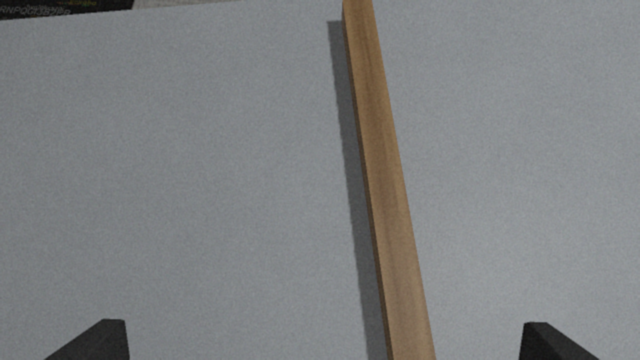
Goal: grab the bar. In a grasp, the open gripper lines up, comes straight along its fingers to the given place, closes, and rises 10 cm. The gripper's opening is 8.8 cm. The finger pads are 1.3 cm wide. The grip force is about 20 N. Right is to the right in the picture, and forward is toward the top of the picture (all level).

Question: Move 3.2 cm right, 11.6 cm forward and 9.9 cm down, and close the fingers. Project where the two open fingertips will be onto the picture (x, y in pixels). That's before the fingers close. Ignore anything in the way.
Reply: [300, 122] and [465, 123]

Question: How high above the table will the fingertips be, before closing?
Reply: 1.7 cm

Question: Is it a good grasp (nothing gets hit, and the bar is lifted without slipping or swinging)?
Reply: Yes

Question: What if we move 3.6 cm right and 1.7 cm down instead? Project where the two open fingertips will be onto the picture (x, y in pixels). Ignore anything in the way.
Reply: [290, 344] and [630, 346]

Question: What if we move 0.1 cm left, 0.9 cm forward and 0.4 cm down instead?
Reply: [134, 299] and [501, 301]

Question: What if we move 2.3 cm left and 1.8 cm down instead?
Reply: [66, 344] and [402, 346]

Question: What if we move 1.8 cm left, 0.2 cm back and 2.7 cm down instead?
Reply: [102, 352] and [417, 354]

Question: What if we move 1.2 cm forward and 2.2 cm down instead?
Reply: [166, 298] and [480, 300]

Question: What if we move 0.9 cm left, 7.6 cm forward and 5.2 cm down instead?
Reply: [191, 147] and [410, 147]
